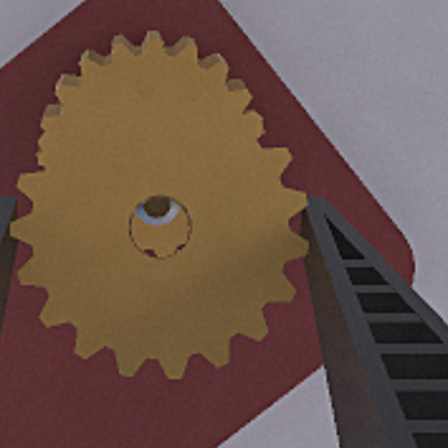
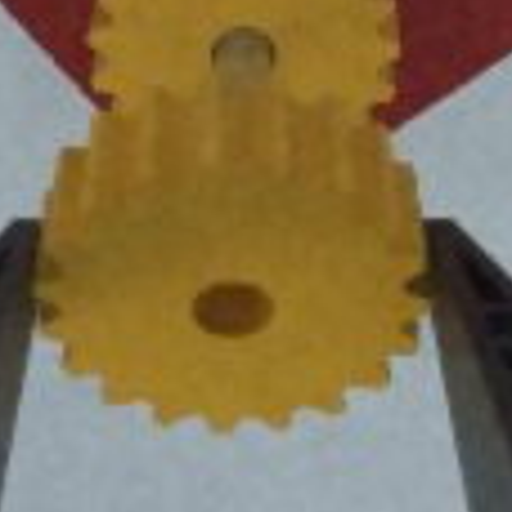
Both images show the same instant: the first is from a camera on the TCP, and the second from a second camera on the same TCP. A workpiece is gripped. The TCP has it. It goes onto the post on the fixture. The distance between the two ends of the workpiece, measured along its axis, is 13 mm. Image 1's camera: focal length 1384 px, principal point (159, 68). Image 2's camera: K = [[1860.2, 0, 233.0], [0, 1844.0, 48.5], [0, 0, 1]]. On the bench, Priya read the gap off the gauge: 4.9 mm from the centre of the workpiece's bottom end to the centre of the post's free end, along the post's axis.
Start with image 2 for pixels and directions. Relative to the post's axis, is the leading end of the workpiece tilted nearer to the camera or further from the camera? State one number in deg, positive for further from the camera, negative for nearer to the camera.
-15

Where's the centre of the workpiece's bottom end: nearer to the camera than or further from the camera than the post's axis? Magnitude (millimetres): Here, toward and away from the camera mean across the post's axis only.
nearer, 2 mm
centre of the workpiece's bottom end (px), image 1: (160, 227)
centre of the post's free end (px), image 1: (156, 204)
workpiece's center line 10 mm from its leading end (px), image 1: (160, 226)
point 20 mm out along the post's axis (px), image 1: (160, 241)
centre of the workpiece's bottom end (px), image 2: (232, 213)
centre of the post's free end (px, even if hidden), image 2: (236, 206)
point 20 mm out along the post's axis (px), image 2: (232, 314)
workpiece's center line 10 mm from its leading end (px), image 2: (232, 287)
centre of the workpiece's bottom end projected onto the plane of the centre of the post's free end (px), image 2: (233, 189)
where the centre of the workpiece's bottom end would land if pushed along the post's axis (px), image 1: (159, 218)

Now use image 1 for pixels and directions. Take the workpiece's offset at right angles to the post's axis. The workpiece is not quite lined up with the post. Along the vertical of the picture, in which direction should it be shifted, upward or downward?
Upward
